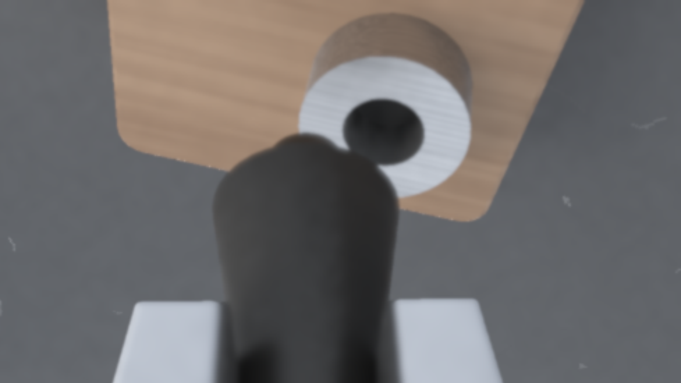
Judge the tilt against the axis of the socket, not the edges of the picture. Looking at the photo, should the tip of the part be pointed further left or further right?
It should be pointed further right.

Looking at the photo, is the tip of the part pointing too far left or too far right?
It's pointing too far left.

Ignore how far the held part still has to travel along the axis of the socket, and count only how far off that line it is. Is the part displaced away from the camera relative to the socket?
No

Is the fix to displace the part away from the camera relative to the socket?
Yes

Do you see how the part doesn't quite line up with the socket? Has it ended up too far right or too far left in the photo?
It's ended up too far left.
